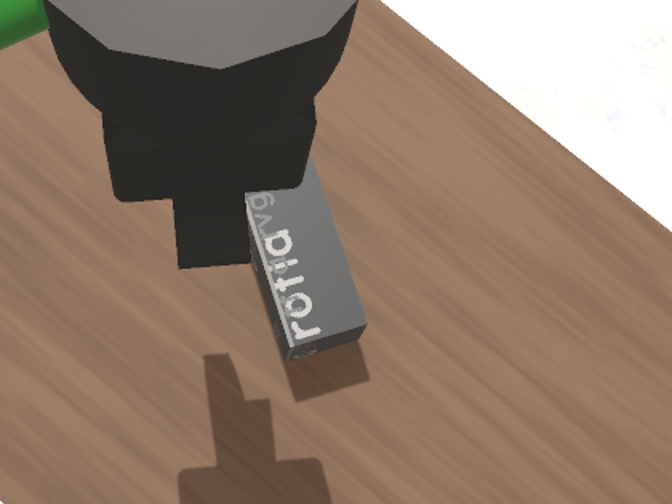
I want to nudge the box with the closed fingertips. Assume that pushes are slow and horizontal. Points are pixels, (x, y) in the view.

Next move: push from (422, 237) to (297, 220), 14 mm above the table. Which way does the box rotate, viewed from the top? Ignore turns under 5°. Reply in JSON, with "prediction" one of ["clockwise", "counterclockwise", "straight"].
{"prediction": "counterclockwise"}
